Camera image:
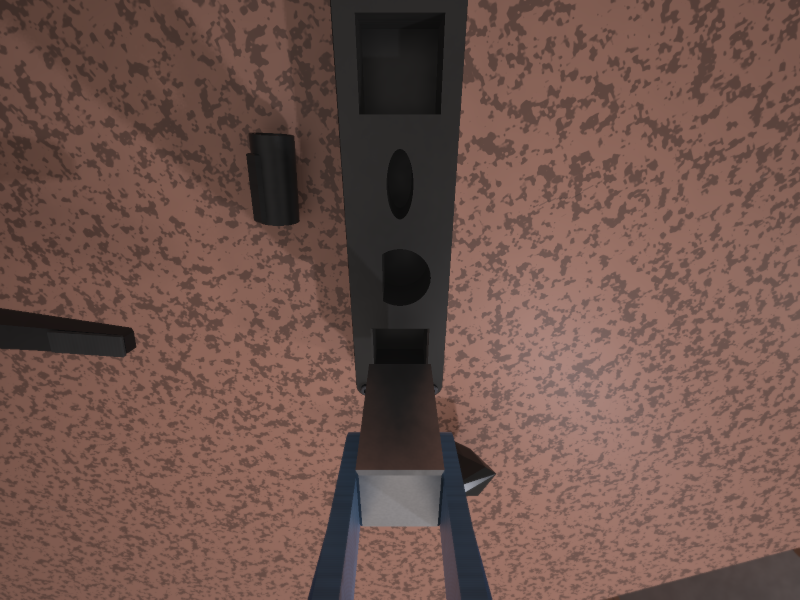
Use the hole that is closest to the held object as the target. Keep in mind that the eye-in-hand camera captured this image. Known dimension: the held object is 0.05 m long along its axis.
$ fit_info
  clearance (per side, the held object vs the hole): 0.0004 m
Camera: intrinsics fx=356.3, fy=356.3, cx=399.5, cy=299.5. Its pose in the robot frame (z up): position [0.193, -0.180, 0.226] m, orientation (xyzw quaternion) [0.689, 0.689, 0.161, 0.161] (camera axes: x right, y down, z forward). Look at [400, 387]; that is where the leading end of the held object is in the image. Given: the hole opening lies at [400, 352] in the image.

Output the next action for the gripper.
It's lined up and straight, so slide it straight in.
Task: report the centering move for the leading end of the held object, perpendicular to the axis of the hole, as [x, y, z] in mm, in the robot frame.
[0.0, 0.0, 0.0]
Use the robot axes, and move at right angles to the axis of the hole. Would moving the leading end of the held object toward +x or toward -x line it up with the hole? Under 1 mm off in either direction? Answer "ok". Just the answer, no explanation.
ok
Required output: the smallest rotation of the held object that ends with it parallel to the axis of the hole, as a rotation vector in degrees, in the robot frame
[0, 0, 0]
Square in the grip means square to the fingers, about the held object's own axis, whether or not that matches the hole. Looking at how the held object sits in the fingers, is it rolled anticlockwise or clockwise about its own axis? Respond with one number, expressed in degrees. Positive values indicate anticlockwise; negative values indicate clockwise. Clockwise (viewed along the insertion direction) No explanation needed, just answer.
0
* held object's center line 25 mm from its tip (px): [400, 433]
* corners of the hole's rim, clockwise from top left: [372, 329], [427, 329], [425, 374], [374, 374]
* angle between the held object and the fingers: 0°
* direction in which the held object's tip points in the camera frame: [0.00, -0.44, 0.90]
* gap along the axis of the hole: 24.8 mm
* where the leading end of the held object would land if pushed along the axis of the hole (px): [400, 352]
